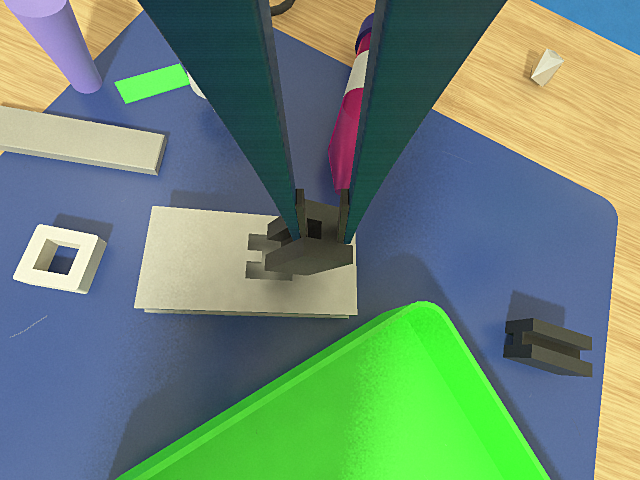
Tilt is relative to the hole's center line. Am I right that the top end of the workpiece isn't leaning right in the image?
No
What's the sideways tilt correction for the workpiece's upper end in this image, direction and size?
Left, 20°
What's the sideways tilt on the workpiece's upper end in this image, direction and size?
Right, 20°
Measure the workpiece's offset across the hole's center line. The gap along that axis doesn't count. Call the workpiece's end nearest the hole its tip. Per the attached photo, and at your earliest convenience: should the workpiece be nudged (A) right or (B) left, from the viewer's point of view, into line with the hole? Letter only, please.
B
